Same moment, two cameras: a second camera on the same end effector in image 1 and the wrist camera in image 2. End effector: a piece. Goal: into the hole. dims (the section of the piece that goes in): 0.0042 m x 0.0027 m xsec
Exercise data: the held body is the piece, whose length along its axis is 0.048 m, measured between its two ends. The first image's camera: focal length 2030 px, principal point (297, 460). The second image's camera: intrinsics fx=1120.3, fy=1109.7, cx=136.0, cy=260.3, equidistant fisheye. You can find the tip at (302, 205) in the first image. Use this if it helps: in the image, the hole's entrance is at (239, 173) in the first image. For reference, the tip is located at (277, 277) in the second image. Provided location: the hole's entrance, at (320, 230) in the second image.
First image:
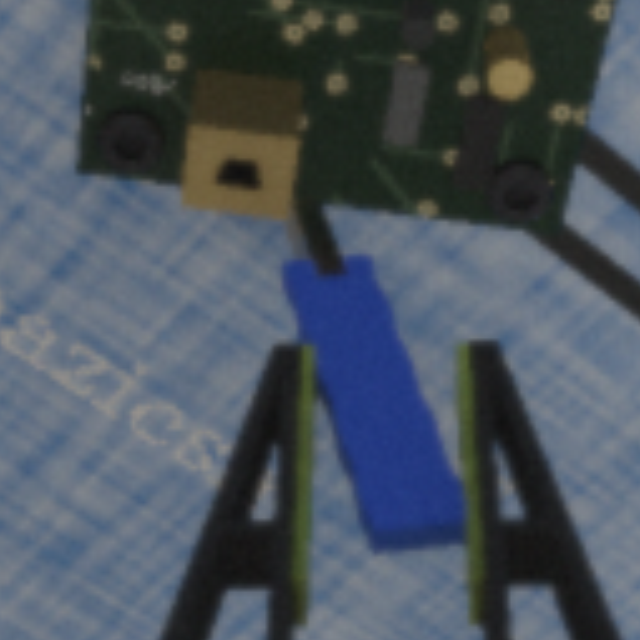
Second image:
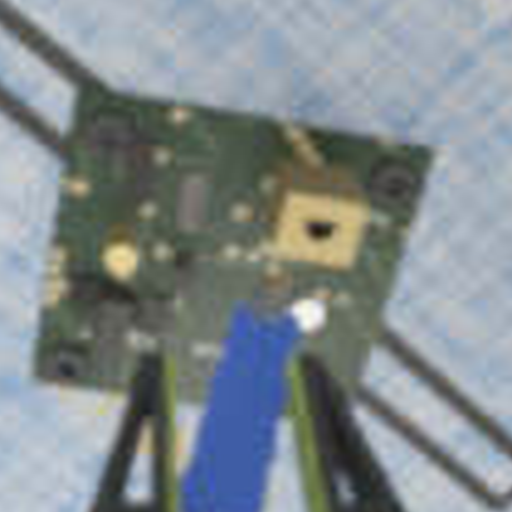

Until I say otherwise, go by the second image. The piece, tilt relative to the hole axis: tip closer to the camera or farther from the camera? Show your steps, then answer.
Tip at (277, 277)
30 mm back along its center line: (244, 409)
If it were straight, that would be at (306, 420)
The difference has a component of 21.2 px closer to the camera
At about 7.78 px/mm, that's 21.2 / 7.78 = 2.7 mm
Its rear end leans asin(2.7 / 30) = 5° that way, so its tip points farther from the camera
Answer: farther
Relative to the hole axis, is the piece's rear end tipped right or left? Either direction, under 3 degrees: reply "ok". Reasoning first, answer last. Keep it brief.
Tip at (277, 277)
30 mm back along its center line: (244, 409)
If it were straight, that would be at (306, 420)
The difference has a component of 57.0 px left
At about 9.82 px/mm, that's 57.0 / 9.82 = 5.8 mm
Its rear end leans asin(5.8 / 30) = 11° that way, so its tip points right
Answer: left
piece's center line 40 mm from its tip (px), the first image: (398, 470)
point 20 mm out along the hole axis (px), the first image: (227, 283)
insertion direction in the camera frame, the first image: [0.03, -0.61, 0.79]
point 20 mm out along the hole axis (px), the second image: (343, 308)
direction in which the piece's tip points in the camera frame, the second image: [0.22, -0.44, 0.87]
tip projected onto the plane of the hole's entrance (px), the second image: (270, 242)
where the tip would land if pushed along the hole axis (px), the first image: (305, 155)
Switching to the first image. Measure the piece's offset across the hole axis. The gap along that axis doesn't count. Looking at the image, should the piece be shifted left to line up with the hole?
Yes
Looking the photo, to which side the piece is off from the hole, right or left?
Right
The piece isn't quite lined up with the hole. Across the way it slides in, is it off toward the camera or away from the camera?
toward
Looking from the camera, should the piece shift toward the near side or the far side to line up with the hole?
Far side
